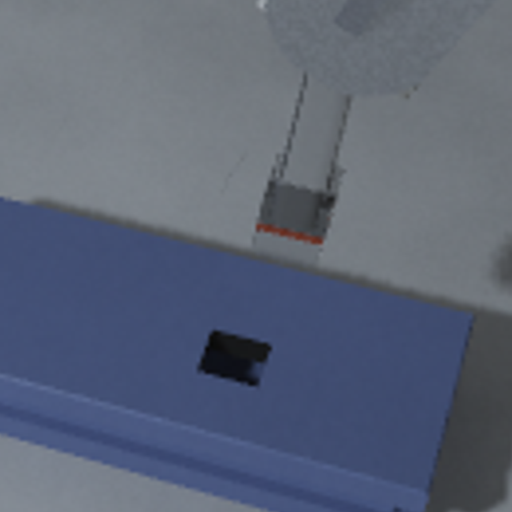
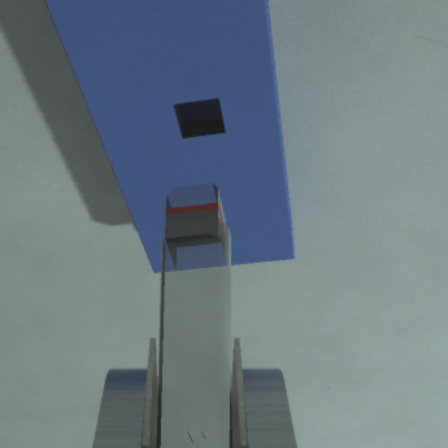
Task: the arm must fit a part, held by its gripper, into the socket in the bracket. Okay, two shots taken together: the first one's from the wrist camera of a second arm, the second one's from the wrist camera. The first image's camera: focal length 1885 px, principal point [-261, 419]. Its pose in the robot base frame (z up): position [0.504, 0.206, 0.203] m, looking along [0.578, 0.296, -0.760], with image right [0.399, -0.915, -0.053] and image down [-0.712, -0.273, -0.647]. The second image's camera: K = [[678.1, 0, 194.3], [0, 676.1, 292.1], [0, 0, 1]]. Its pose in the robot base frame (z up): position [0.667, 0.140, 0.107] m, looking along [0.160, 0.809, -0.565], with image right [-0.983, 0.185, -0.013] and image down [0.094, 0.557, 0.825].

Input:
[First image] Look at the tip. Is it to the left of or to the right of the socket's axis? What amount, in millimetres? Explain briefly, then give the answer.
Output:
Tip at [288, 246], socket at [234, 357]
Gap along the axis ≈ 22.5 mm
Pushed straight in, it lands at [260, 366]
Its miss has a component of 26.8 px right
Scale that way ≈ 7.7 px/mm
Offset = 26.8 / 7.7 = 3.5 mm
So: 3.5 mm right
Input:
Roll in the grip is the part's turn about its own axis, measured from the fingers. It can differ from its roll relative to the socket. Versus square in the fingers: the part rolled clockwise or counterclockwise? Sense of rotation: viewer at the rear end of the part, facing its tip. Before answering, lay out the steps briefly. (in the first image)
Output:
Across its tip, its midline runs from [264, 240] to [312, 252]
Square in the fingers, that would run from [266, 237] to [310, 254]
So it's rolled about 11° counterclockwise
So: Counterclockwise
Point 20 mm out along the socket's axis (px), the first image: [257, 251]
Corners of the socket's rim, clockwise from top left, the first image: [212, 329], [272, 344], [257, 387], [196, 371]
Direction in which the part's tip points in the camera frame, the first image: [0.05, 0.64, 0.77]
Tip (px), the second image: [197, 198]
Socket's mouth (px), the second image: [200, 118]
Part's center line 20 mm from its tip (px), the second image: [196, 302]
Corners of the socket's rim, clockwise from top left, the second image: [173, 104], [218, 97], [225, 132], [182, 138]
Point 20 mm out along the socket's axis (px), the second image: [198, 201]
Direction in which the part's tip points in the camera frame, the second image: [0.01, -0.82, 0.57]
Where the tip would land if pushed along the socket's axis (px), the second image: [198, 103]
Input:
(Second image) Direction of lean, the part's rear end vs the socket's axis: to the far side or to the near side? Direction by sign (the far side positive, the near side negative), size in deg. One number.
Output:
-1
